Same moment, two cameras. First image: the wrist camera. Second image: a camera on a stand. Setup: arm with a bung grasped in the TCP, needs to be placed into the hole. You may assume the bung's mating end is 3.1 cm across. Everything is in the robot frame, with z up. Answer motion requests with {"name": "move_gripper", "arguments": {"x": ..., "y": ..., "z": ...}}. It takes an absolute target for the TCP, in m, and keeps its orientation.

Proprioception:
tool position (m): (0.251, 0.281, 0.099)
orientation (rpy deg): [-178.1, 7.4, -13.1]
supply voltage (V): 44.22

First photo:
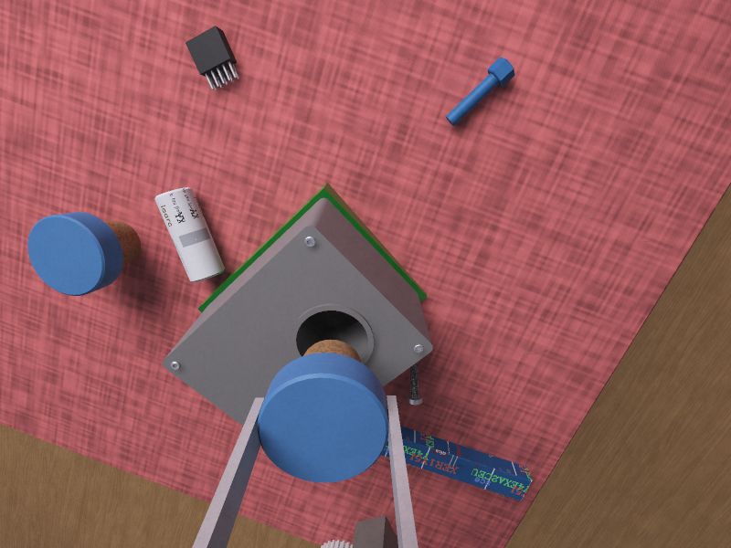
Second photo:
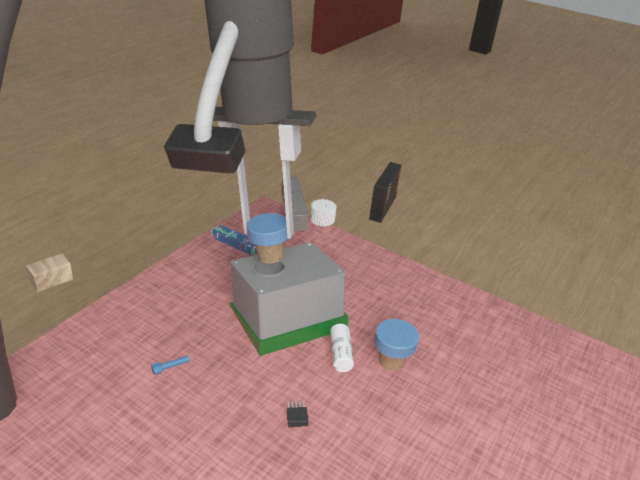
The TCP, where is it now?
(0.251, 0.281, 0.099)

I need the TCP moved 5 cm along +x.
{"name": "move_gripper", "arguments": {"x": 0.301, "y": 0.281, "z": 0.099}}
